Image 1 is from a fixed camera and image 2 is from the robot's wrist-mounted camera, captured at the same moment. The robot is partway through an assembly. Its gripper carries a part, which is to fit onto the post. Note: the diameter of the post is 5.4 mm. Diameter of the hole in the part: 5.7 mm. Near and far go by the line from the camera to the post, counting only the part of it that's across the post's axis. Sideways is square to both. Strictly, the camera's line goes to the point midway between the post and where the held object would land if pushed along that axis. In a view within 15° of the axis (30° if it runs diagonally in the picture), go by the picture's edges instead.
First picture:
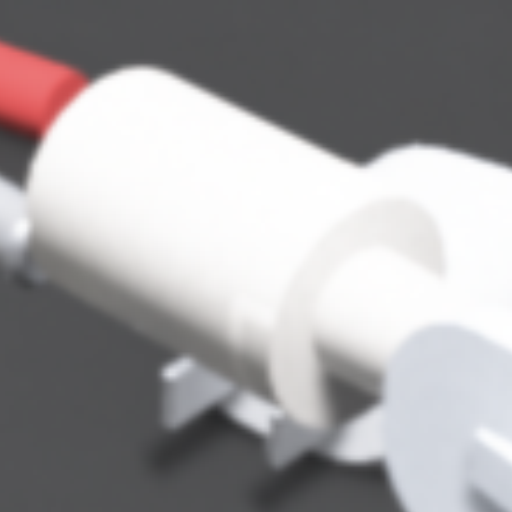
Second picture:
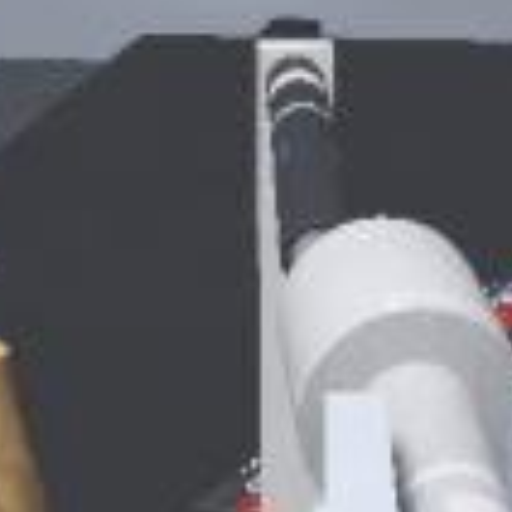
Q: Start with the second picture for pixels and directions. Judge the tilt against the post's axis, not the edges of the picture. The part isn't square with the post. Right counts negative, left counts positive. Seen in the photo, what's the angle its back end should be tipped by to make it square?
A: 2.1°
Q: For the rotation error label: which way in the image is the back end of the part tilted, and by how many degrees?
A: Right, 2.1°
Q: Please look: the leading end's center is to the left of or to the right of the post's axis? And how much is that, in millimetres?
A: Right, 3.8 mm
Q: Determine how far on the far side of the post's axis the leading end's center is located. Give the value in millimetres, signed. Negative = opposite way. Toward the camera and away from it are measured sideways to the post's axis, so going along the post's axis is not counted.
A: -4.9
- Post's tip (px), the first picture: [46, 253]
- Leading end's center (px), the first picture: [110, 179]
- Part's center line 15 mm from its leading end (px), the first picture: [275, 267]
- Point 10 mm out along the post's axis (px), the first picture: [146, 312]
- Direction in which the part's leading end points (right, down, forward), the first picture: [-0.64, -0.34, 0.69]
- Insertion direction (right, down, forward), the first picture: [-0.61, -0.34, 0.72]
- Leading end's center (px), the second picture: [379, 317]
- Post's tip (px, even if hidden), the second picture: [338, 379]
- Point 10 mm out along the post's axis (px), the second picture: [345, 425]
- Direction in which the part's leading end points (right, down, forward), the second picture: [-0.07, -0.30, 0.95]
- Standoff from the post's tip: 2.4 mm
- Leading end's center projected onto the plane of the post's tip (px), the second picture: [377, 307]
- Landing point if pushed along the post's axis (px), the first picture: [86, 166]
